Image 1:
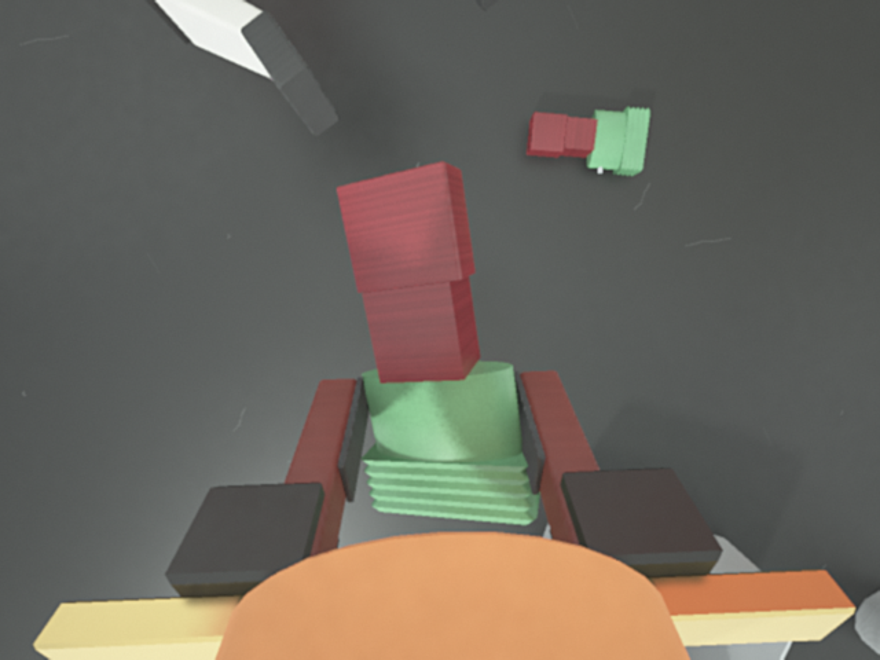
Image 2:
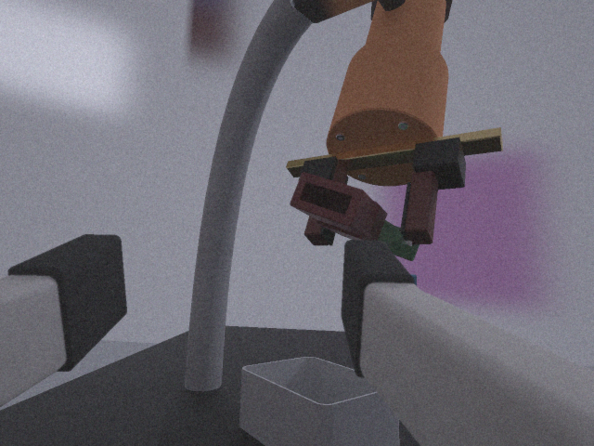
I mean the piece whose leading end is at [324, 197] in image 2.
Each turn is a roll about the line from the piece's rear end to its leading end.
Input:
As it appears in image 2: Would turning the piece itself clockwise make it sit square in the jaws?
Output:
No

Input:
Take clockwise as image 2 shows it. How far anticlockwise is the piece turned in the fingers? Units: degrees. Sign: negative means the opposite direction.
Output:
-20

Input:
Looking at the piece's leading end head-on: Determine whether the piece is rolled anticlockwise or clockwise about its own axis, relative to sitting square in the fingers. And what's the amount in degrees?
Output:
Clockwise, 20°
